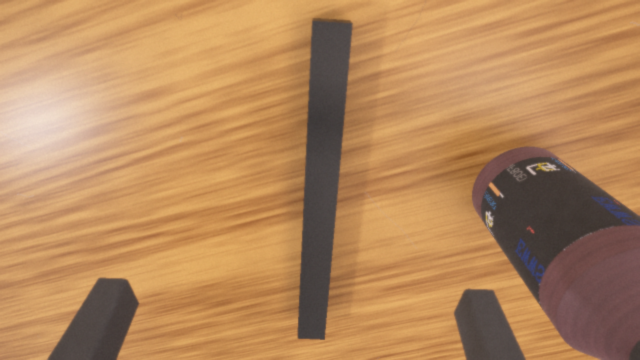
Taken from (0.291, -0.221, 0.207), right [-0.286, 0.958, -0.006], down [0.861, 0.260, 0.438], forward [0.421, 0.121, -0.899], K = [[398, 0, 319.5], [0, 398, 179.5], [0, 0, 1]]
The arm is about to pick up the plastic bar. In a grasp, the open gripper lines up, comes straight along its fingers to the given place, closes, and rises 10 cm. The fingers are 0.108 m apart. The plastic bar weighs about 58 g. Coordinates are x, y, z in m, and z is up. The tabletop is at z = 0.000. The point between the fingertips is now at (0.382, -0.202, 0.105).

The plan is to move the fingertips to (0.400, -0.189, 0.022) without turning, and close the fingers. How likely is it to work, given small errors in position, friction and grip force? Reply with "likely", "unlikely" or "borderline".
unlikely
